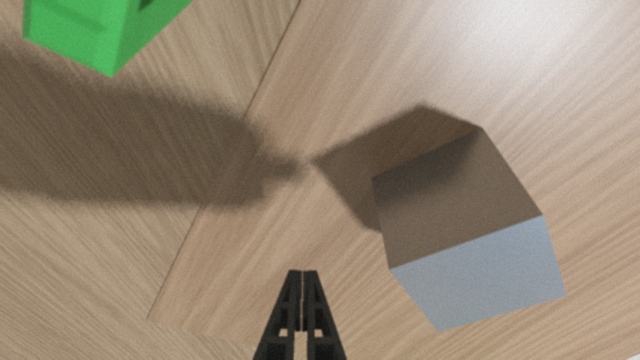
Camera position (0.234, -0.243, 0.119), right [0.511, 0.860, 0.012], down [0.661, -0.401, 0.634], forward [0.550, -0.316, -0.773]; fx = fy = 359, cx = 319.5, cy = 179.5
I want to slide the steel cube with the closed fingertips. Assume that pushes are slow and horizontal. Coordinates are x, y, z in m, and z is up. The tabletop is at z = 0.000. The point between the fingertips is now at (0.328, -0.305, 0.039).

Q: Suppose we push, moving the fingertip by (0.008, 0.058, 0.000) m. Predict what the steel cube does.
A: It slides, and turns clockwise by about 40° (seen from above).

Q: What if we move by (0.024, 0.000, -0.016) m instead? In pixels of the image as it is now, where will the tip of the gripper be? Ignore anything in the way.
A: (333, 275)
